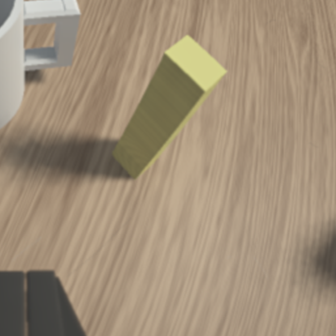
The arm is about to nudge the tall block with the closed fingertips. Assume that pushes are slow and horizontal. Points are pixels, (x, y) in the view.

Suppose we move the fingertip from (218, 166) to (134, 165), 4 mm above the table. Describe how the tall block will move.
It slides, and turns clockwise by about 35° (seen from above).
